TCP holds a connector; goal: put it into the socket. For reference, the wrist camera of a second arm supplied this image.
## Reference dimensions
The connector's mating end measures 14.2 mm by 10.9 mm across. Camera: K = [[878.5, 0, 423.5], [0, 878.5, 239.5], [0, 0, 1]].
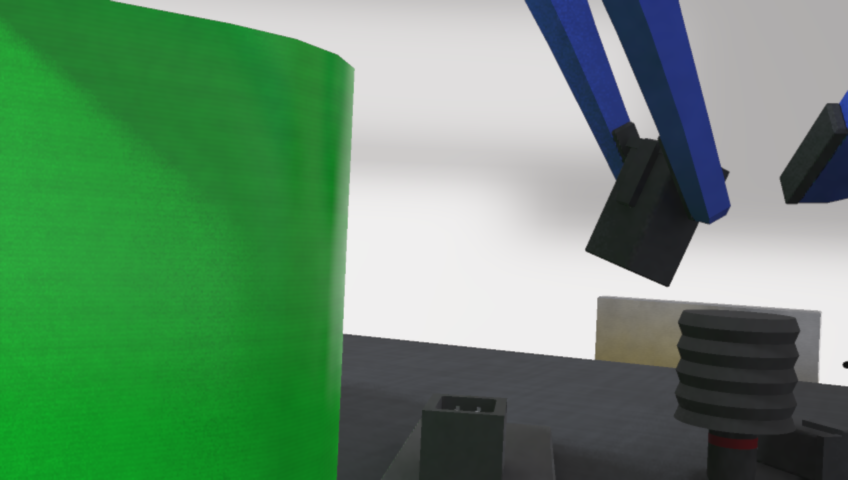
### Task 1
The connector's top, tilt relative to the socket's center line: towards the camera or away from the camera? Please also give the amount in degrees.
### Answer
0 degrees
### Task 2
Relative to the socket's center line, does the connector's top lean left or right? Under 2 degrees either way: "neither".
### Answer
right
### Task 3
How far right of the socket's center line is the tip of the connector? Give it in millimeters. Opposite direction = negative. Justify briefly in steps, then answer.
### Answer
Tip at [625, 269], socket at [466, 403]
Gap along the axis ≈ 27.9 mm
Pushed straight in, it lands at [618, 422]
Its miss has a component of 152.3 px right
Scale that way ≈ 5.36 px/mm
Offset = 152.3 / 5.36 = 28.4 mm
Answer: +28.4
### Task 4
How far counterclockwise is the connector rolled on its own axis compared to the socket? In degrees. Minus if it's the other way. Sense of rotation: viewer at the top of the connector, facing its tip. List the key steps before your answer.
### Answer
Across its tip, its midline runs from [602, 259] to [647, 279]
Matched to the socket, that would run from [597, 256] to [653, 281]
So it's rolled about 32° counterclockwise
Answer: +32
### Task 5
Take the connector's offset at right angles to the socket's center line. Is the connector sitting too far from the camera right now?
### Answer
No
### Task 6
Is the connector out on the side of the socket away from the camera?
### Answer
No
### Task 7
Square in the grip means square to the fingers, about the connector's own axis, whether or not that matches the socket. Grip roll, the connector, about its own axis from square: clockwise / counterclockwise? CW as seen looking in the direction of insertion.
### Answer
counterclockwise
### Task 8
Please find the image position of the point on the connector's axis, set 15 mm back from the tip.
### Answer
[660, 193]
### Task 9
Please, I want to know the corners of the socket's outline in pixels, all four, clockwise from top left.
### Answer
[442, 395], [496, 399], [493, 412], [434, 408]
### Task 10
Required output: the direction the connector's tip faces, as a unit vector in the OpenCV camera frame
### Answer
[-0.40, 0.91, 0.06]
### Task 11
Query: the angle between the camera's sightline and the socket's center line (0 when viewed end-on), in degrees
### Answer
80 degrees
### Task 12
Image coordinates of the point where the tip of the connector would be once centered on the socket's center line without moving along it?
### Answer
[473, 261]
